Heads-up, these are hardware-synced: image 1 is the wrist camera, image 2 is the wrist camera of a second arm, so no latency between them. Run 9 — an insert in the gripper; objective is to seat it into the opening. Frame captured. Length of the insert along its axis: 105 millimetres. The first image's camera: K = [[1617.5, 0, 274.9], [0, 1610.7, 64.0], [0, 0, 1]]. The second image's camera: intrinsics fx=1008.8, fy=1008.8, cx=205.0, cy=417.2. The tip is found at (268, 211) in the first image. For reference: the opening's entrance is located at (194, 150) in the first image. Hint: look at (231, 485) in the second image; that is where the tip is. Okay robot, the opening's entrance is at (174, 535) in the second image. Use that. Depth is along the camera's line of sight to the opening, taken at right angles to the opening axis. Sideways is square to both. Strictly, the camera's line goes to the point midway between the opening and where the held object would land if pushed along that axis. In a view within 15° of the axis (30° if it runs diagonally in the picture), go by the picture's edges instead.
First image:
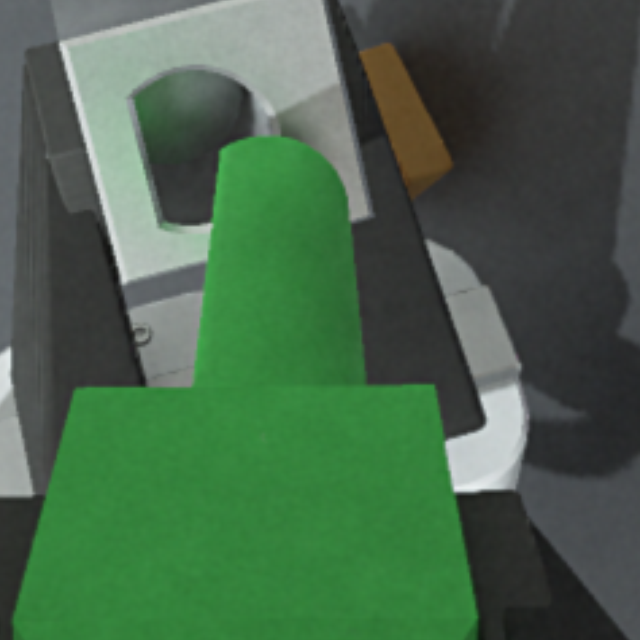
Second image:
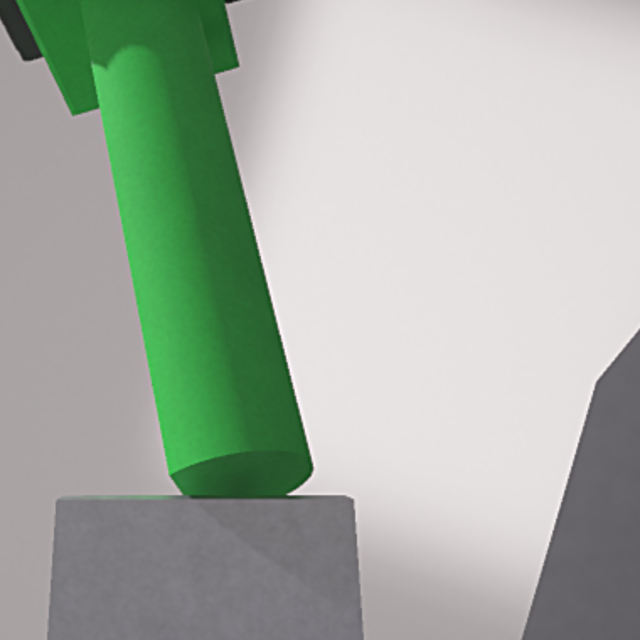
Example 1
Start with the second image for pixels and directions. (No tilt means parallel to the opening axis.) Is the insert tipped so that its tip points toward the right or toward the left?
Its tip points toward the right.
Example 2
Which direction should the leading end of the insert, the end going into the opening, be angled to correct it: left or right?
left
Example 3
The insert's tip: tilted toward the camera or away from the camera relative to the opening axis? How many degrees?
1° away
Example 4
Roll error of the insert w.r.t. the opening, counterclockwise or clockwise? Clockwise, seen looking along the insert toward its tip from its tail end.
Clockwise
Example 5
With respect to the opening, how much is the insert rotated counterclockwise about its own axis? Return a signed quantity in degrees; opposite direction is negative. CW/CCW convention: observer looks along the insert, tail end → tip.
-11
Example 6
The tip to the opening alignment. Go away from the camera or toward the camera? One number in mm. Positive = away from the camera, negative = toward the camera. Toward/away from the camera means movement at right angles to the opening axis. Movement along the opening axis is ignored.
9
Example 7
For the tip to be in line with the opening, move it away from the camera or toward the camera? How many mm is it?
9 mm away
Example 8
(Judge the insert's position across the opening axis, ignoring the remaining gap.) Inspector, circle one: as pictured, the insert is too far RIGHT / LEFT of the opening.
Right
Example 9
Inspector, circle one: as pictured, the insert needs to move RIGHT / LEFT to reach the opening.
Left
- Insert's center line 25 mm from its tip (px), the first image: (265, 294)
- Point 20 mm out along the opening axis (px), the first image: (216, 199)
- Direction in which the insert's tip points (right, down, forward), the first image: [0.01, -0.28, 0.96]
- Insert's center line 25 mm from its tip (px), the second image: (192, 307)
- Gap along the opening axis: 3 mm
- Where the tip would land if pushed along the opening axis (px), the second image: (231, 511)
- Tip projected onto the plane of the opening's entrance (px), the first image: (264, 203)
